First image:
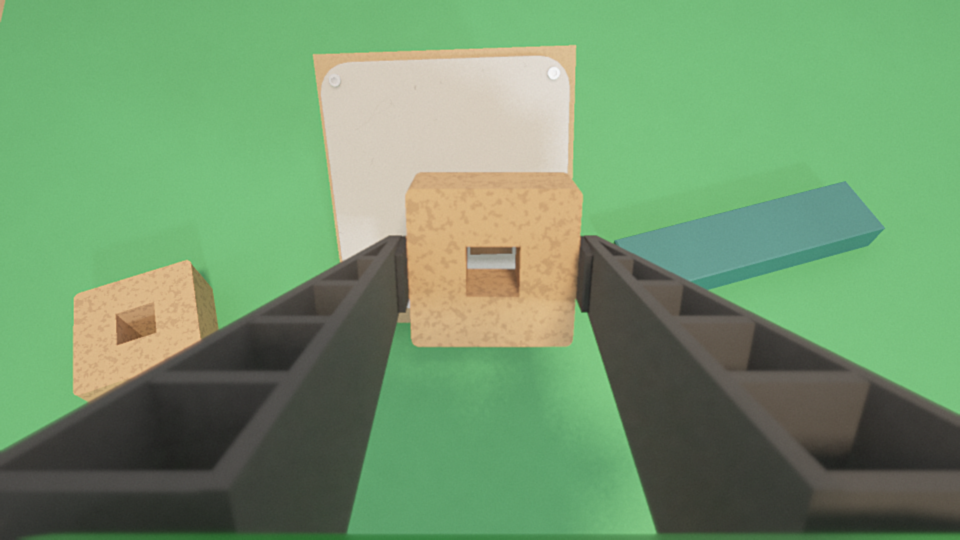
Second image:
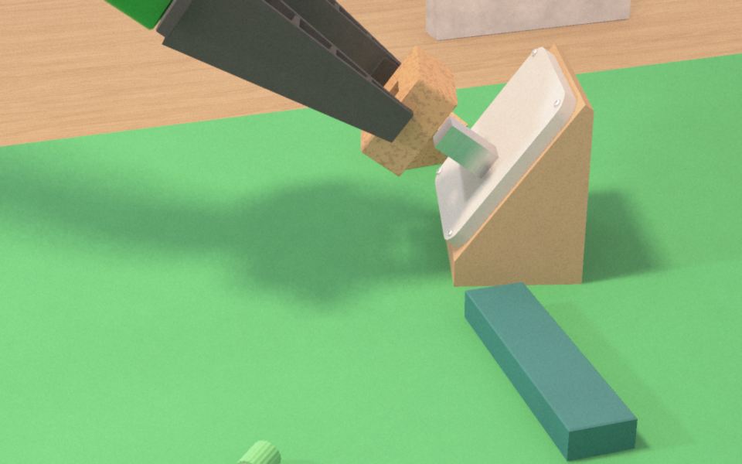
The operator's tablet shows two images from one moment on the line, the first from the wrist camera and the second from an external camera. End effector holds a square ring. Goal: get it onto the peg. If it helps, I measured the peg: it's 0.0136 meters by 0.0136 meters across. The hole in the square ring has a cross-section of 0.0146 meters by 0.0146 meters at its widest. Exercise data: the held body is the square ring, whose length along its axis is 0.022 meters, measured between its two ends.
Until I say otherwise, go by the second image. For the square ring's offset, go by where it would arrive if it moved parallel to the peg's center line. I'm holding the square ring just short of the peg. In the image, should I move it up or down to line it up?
up
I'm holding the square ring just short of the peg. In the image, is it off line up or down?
down
